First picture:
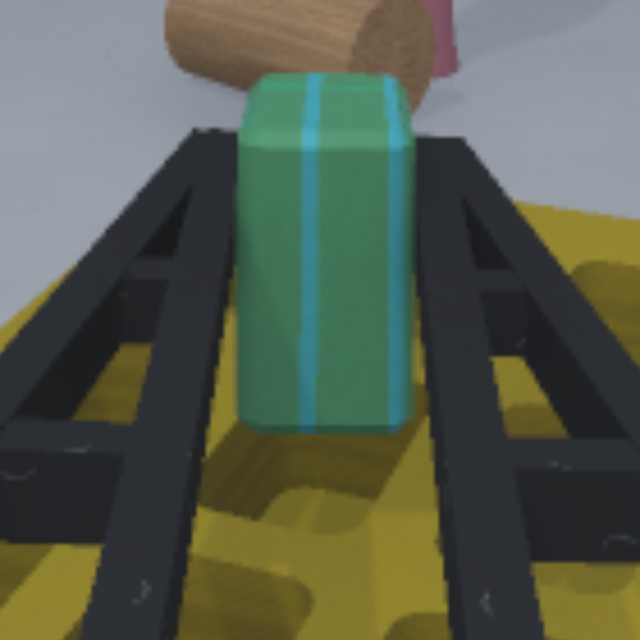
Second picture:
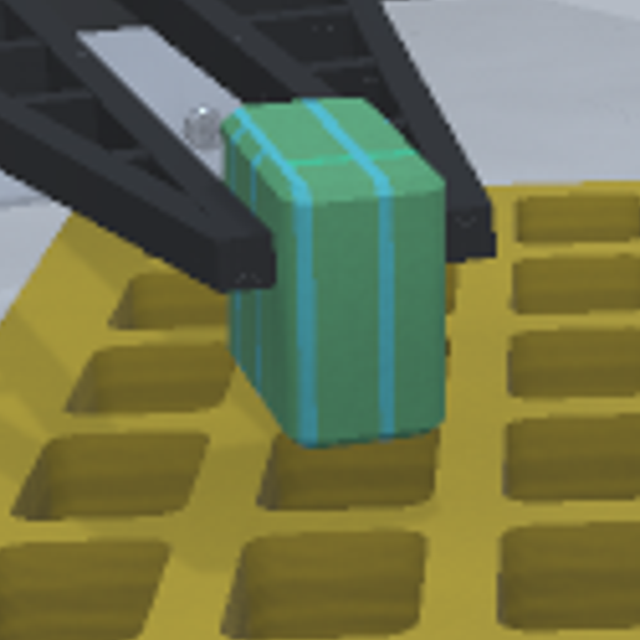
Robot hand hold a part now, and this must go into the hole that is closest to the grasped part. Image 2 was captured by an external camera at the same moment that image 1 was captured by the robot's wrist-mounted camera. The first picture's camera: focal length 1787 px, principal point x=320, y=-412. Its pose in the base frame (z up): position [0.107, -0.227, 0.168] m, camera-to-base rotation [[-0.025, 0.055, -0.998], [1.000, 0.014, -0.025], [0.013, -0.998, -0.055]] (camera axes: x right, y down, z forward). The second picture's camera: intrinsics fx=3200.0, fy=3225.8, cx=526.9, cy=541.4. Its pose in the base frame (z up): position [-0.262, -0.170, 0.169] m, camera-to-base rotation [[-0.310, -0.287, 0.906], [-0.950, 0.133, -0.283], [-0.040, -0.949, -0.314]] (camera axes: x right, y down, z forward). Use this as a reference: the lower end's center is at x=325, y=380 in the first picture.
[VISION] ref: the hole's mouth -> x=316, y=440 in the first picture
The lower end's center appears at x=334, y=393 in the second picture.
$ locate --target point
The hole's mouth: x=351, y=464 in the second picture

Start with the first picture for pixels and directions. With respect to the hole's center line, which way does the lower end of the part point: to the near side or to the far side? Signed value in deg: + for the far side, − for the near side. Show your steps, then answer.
If it were straight, the part would be seen about 63° from end-on
It's seen about 70° from end-on
Its top leans 70 - 63 = 7° to the far side, so its lower end points to the near side
=> -7
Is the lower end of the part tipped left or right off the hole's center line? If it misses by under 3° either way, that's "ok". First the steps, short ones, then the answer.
Lower end at x=325, y=380
20 mm back along its center line: x=327, y=111
If it were straight, that would be at x=328, y=120
The difference has a component of 1.9 px left
At about 13.21 px/mm, that's 1.9 / 13.21 = 0.1 mm
Its top leans asin(0.1 / 20) = 0° that way
=> ok
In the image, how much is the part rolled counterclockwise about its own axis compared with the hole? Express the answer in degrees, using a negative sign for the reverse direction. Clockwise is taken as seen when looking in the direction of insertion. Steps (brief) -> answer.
Across its lower end, its midline runs from x=254, y=379 to x=396, y=381
Matched to the hole, that would run from x=259, y=371 to x=393, y=390
So it's rolled about 19° counterclockwise
=> +19
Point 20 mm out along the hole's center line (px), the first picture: x=319, y=184
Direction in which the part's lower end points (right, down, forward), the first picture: [-0.01, 1.00, -0.07]
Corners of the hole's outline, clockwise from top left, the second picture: x=276, y=426, x=442, y=420, x=432, y=506, x=252, y=513
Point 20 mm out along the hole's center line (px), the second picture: x=336, y=215
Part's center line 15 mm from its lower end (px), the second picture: x=331, y=212
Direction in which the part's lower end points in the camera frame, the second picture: [-0.01, 0.91, 0.42]
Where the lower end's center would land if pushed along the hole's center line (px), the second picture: x=338, y=460
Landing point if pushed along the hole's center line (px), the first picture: x=324, y=451
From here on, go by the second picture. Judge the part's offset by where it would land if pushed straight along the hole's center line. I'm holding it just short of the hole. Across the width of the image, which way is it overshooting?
To the left.
